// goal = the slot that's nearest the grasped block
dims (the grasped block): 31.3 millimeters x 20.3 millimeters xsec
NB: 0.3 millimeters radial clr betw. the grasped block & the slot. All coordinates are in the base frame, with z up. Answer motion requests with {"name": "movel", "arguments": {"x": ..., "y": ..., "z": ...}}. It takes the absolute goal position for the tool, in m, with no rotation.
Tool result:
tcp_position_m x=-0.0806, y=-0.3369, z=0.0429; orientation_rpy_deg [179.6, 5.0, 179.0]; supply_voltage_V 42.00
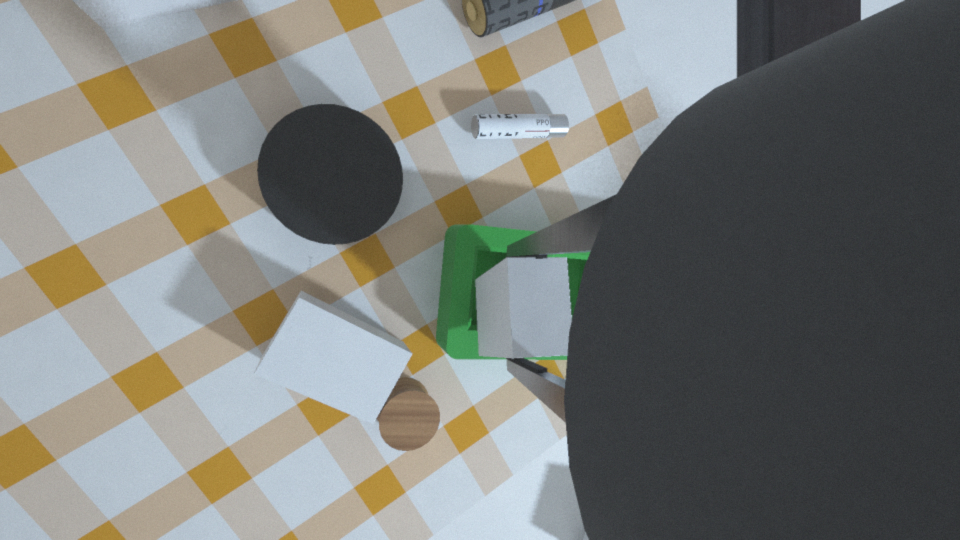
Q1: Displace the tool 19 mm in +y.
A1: {"name": "movel", "arguments": {"x": -0.0806, "y": -0.3179, "z": 0.0429}}
